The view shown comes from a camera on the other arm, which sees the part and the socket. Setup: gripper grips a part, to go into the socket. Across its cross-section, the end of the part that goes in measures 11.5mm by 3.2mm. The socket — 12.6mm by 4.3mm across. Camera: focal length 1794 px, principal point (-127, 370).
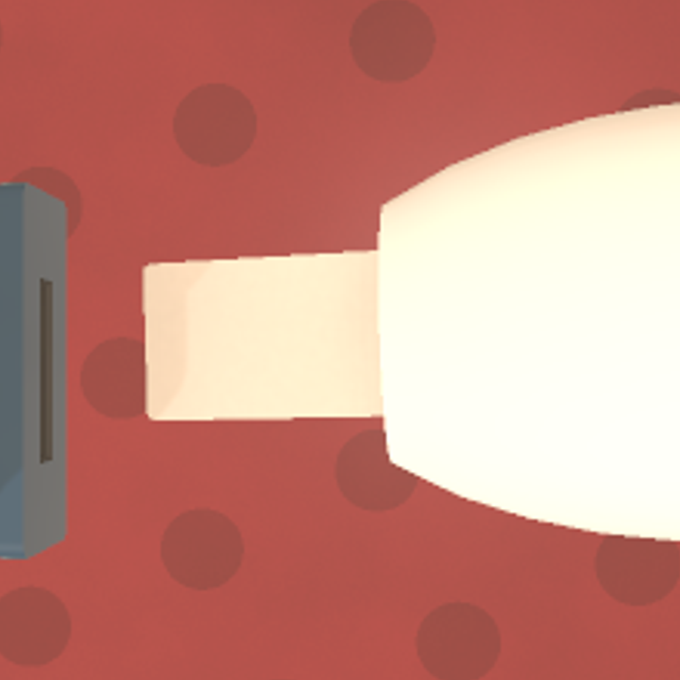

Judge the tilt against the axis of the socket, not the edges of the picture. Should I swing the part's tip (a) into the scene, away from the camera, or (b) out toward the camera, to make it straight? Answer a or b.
b
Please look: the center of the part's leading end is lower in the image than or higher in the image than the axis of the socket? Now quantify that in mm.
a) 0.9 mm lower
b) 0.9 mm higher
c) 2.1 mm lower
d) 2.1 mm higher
d
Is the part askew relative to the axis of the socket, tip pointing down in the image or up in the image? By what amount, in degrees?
Down, 2 degrees
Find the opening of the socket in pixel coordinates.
(46, 370)
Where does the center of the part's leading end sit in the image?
(151, 342)
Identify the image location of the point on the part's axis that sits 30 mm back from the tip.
(583, 326)
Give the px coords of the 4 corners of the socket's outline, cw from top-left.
(41, 283), (51, 286), (51, 455), (41, 458)
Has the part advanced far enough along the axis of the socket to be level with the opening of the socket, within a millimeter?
No
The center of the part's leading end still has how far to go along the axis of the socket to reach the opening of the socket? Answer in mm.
7.2 mm
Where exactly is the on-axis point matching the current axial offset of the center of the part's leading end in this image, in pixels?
(144, 370)
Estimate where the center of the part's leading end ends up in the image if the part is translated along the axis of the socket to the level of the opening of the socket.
(55, 343)
